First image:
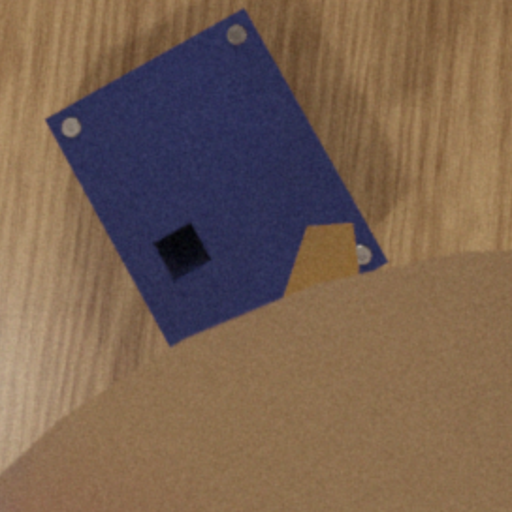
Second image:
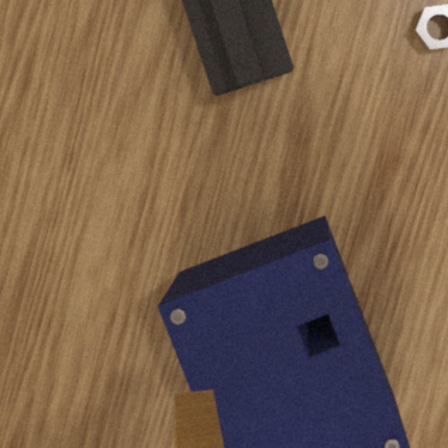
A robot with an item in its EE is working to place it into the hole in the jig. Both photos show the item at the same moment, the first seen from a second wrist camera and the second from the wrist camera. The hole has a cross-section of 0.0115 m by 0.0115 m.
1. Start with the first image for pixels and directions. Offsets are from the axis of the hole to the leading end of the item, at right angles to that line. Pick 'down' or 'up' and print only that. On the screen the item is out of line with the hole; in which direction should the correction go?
down
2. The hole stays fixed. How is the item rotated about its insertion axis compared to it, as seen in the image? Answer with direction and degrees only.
clockwise 22 degrees
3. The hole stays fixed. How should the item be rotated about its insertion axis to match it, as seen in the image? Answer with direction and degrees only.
counterclockwise 22 degrees
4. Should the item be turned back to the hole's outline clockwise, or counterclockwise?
counterclockwise
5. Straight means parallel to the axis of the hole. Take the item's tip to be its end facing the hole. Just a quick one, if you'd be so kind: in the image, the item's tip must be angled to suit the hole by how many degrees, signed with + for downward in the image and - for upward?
+6°
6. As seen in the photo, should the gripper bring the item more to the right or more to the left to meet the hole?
It should bring it more to the left.
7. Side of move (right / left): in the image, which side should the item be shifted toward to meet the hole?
Left
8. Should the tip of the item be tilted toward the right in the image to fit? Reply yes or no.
no
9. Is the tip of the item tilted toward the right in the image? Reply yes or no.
yes
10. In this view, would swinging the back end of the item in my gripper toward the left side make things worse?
Yes
